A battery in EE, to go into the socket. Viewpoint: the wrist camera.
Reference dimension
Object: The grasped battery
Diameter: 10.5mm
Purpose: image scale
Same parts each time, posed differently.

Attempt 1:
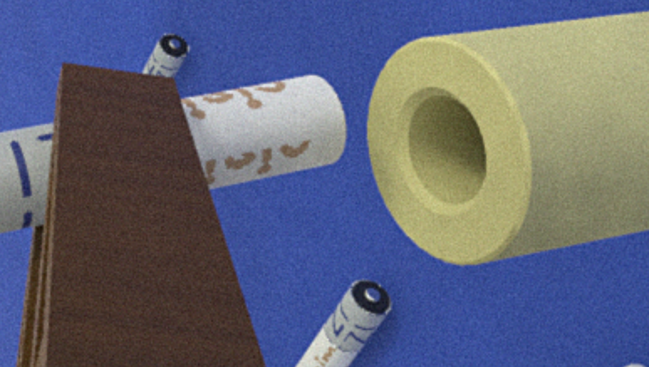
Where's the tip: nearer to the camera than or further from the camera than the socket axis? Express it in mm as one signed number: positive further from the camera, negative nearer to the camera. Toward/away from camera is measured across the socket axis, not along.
10

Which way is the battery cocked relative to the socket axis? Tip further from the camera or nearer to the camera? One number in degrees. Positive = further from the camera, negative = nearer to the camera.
-3

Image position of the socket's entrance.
(438, 151)

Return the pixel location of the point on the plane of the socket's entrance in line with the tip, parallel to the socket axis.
(369, 112)

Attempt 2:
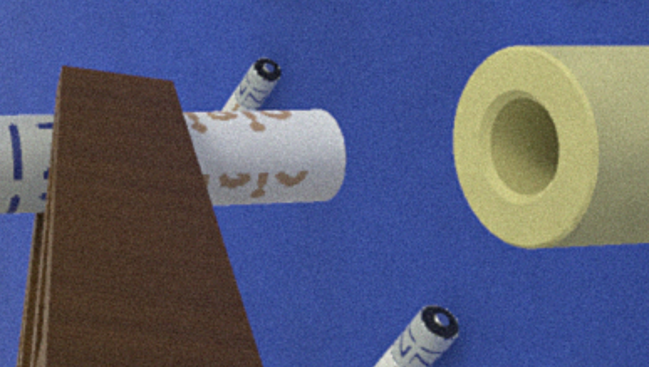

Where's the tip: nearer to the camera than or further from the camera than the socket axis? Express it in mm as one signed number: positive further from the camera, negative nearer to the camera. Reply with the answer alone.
-1

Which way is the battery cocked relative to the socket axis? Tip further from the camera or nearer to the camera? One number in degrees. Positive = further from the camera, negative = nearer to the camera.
0

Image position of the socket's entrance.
(516, 146)

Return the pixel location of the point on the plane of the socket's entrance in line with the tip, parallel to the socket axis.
(519, 150)

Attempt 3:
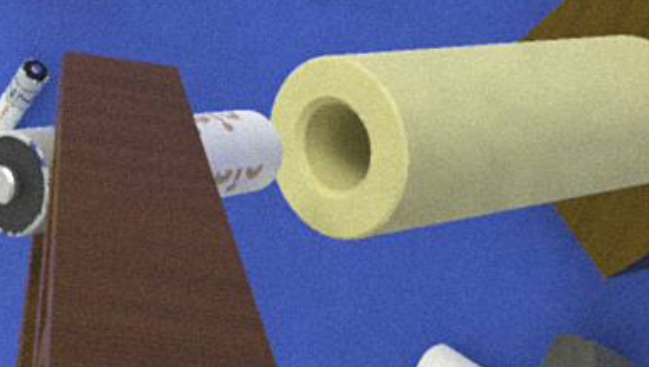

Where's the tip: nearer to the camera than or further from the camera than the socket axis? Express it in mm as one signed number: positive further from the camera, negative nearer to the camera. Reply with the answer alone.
2

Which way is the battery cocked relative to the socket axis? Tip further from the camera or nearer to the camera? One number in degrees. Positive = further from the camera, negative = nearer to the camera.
18

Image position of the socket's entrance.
(330, 147)

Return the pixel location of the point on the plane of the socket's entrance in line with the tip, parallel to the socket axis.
(319, 141)

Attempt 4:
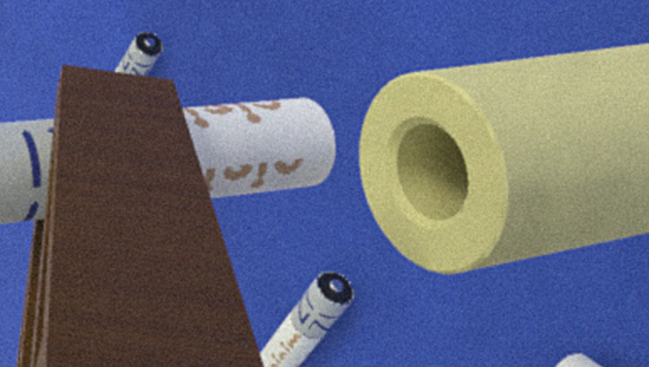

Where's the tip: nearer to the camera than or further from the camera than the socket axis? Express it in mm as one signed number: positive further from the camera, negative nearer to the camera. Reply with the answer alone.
2

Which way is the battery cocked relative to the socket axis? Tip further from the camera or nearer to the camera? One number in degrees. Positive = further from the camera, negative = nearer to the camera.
2

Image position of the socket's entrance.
(424, 173)

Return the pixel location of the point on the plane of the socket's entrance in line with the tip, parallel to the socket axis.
(404, 127)

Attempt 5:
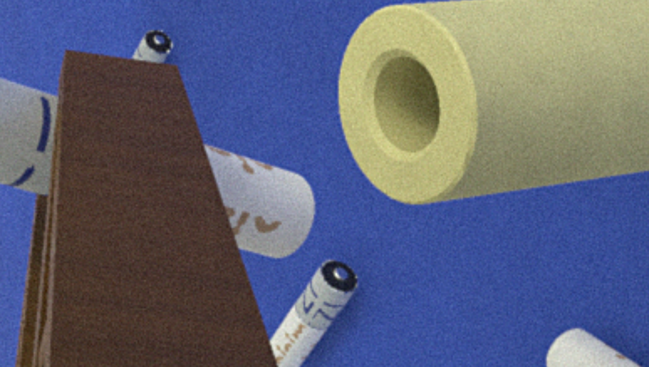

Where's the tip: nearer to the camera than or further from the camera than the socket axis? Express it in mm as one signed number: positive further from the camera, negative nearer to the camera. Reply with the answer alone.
5

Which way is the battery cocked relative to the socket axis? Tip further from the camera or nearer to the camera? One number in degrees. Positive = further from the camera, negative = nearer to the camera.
12

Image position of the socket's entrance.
(399, 105)

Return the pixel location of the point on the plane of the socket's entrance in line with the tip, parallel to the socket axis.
(390, 200)
